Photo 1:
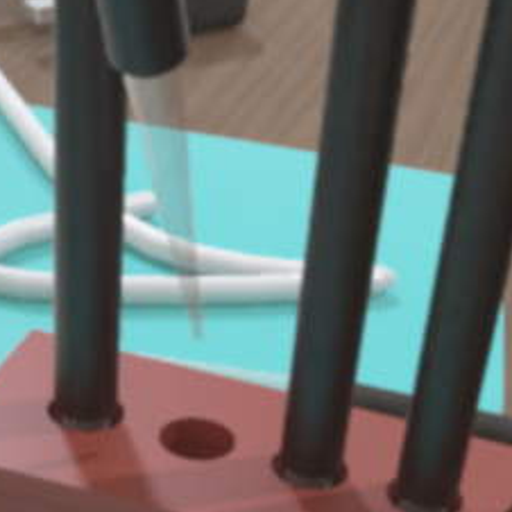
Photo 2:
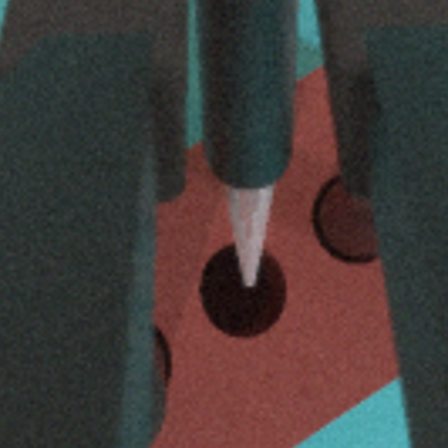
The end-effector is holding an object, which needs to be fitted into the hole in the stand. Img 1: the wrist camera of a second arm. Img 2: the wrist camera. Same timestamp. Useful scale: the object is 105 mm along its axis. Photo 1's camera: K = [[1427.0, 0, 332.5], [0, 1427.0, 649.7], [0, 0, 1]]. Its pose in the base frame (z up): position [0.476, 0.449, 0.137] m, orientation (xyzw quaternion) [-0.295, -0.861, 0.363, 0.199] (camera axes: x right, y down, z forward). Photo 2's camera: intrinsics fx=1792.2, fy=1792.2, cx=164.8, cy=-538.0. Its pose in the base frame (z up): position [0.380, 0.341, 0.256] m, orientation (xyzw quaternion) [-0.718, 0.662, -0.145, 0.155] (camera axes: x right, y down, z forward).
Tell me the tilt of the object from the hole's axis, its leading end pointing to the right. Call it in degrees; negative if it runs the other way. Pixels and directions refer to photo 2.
2
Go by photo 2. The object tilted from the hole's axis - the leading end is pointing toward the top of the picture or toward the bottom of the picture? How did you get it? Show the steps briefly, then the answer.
Leading end at (249, 280)
50 mm back along its center line: (247, 85)
If it were straight, that would be at (278, 280)
The difference has a component of 196.7 px toward the top of the picture
At about 13.34 px/mm, that's 196.7 / 13.34 = 14.7 mm
Its rear end leans asin(14.7 / 50) = 17° that way, so its leading end points toward the bottom of the picture
Answer: down
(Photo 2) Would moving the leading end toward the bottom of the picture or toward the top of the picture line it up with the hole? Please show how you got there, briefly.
Leading end at (249, 280), hole at (243, 289)
Gap along the axis ≈ 14.5 mm
Pushed straight in, it lands at (243, 280)
Its miss has a component of 9.3 px toward the top of the picture
Scale that way ≈ 9.91 px/mm
Offset = 9.3 / 9.91 = 0.9 mm
Answer: down
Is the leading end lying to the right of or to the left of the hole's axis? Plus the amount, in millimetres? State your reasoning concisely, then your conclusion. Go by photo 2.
Leading end at (249, 280), hole at (243, 289)
Gap along the axis ≈ 14.5 mm
Pushed straight in, it lands at (243, 280)
Its miss has a component of 0.4 px to the right
Scale that way ≈ 9.0 px/mm
Offset = 0.4 / 9.0 = 0.0 mm
Answer: 0.0 mm
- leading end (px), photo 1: (199, 337)
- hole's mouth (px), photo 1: (197, 438)
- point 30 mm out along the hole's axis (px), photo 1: (214, 212)
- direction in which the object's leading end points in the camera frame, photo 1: [0.05, 0.57, 0.82]
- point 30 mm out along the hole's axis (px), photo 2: (256, 291)
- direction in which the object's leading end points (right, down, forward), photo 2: [0.04, 0.66, 0.75]
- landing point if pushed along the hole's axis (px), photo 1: (191, 441)
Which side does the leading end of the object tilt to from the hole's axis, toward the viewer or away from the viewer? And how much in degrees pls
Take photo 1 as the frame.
away, 14°
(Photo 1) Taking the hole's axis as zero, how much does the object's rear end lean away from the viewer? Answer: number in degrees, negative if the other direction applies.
-14
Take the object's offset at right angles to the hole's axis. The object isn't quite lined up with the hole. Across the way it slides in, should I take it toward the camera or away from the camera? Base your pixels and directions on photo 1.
away
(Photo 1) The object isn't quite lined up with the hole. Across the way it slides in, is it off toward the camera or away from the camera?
toward
